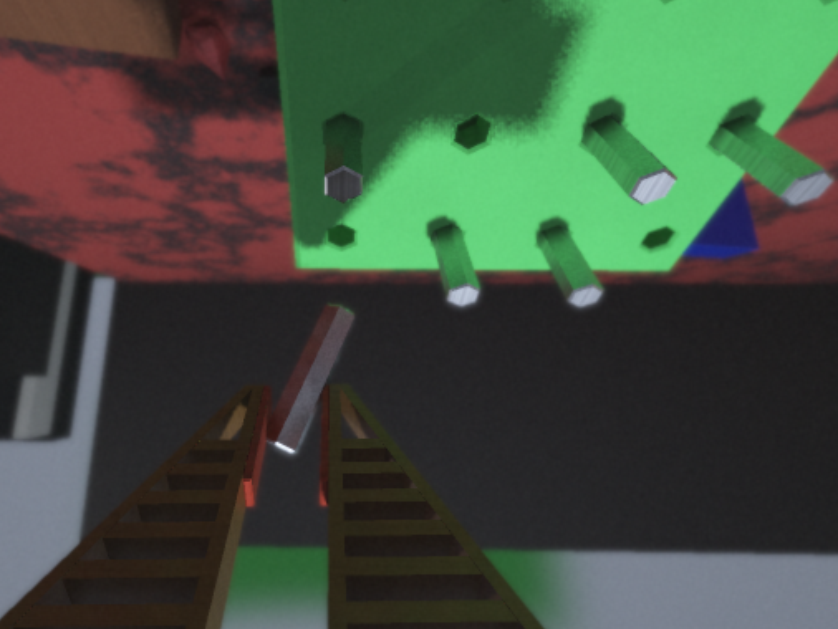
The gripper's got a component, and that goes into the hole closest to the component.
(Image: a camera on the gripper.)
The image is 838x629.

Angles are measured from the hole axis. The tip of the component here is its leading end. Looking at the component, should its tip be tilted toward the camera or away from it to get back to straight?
away
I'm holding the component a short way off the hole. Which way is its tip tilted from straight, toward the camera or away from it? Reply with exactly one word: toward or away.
toward
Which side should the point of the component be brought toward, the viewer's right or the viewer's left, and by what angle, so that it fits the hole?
The viewer's left, 24°
